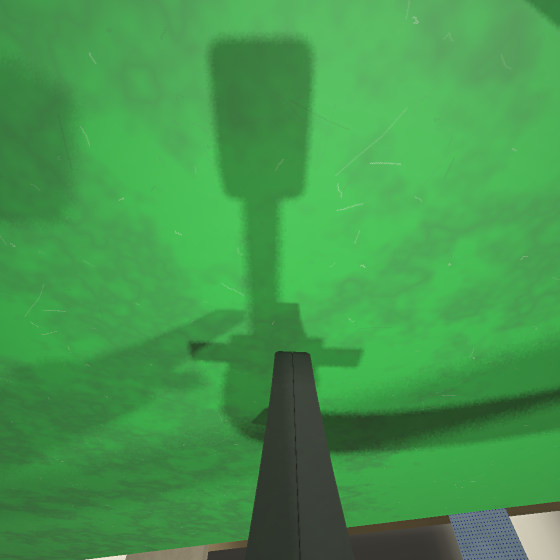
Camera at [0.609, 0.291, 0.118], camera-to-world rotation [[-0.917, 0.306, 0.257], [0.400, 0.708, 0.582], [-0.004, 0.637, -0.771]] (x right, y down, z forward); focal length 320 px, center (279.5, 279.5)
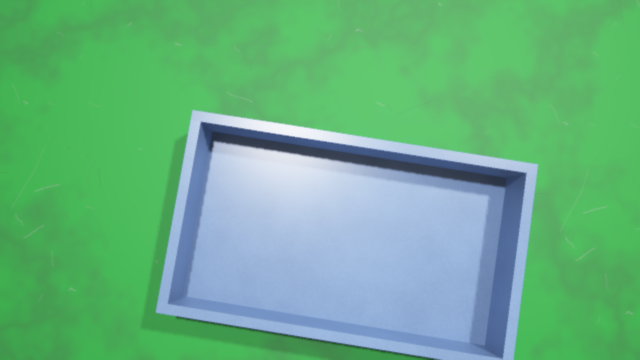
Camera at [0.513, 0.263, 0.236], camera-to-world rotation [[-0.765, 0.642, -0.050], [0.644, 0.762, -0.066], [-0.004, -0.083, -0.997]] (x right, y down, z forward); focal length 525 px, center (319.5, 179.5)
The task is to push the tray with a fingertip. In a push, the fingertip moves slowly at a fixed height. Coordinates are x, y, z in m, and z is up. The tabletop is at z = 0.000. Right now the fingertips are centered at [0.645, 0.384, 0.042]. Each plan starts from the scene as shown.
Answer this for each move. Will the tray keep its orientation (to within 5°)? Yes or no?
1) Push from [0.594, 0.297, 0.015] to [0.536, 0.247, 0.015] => No
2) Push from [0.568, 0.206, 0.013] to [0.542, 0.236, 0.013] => Yes
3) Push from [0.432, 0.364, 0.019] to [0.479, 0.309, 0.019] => Yes
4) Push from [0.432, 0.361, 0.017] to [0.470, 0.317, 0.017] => Yes
